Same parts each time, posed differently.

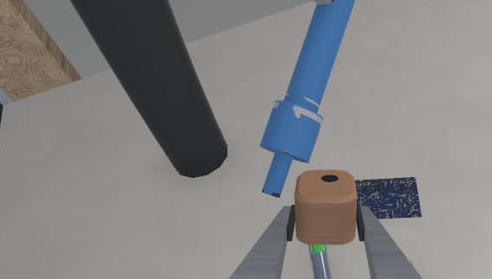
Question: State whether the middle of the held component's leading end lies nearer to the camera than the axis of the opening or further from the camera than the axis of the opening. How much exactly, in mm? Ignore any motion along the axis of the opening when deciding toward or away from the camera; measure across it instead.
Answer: nearer, 20.9 mm

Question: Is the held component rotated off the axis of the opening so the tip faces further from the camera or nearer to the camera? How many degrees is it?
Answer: nearer, 27°

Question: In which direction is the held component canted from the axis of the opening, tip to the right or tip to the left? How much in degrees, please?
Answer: left, 20°

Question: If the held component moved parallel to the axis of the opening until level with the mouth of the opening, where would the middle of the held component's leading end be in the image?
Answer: (271,211)

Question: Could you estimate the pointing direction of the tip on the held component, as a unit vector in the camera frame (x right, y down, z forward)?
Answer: [-0.32, 0.95, -0.04]

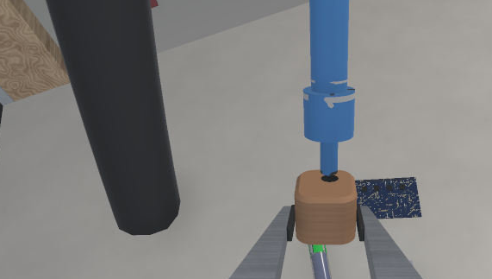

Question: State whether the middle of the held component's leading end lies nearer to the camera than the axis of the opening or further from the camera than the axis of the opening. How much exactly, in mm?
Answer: nearer, 10.3 mm

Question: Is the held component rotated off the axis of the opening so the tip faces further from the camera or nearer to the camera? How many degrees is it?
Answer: 0°

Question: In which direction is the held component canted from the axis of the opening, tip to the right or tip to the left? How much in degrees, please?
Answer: 0°

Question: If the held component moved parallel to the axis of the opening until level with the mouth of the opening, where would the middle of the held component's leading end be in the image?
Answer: (328,192)

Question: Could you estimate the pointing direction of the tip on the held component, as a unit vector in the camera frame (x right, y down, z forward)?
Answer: [0.00, 0.90, 0.43]

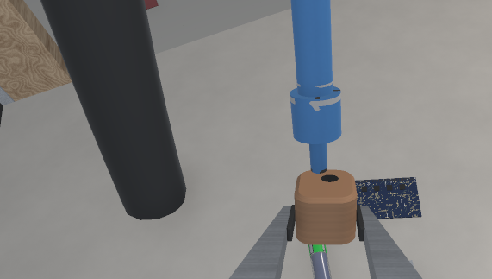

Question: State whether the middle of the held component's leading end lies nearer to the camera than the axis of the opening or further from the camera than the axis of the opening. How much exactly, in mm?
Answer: nearer, 6.2 mm

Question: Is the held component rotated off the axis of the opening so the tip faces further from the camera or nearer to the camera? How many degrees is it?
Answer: further, 4°

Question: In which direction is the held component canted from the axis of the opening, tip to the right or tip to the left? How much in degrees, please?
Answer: right, 2°

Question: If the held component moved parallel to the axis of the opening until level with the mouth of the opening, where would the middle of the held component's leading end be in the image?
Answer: (319,186)

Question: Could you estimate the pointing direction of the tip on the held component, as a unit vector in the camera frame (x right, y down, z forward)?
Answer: [0.04, 0.87, 0.50]

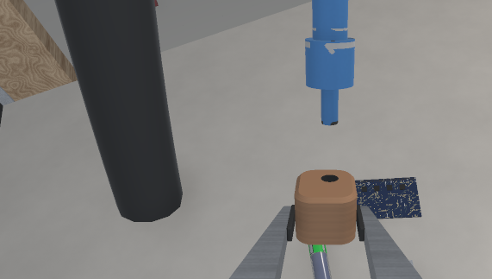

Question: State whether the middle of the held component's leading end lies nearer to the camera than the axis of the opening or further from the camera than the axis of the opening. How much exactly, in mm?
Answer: 0.0 mm

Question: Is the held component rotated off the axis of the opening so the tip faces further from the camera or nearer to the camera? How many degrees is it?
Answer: 0°

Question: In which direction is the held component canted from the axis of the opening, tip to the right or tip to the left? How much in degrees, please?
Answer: 0°

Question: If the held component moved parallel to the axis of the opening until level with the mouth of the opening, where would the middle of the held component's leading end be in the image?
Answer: (329,178)

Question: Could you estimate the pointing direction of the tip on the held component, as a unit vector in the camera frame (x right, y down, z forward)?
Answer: [0.00, 0.90, 0.43]

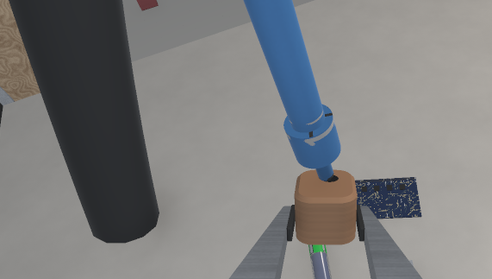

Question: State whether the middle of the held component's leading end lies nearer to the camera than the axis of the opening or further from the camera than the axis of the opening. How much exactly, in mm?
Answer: nearer, 0.3 mm

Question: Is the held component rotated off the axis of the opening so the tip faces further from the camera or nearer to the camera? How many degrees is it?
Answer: further, 26°

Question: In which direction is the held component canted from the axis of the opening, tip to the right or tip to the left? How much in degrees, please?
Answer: right, 12°

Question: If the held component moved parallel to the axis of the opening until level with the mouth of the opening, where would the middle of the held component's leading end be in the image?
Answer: (326,178)

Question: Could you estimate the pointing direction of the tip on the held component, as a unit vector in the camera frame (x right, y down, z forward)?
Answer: [0.21, 0.61, 0.77]
